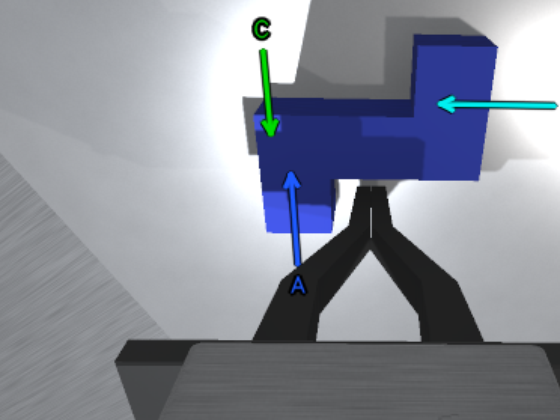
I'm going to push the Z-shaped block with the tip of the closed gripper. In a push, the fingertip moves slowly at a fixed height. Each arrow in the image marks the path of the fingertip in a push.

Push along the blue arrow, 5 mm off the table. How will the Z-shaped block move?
It slides, and turns clockwise by about 15° (seen from above).
